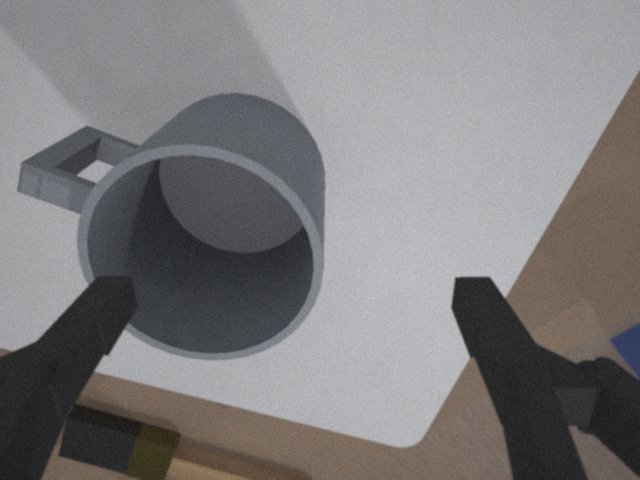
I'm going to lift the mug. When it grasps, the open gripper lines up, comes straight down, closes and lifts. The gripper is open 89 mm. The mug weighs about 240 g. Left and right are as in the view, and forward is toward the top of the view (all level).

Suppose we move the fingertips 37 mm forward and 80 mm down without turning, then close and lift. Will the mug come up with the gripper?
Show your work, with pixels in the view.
Open fingertips: (190, 101) and (418, 100)
Their height above the table: 43 mm
Way in: a finger hits the mug at (149, 151).
Answer: No.
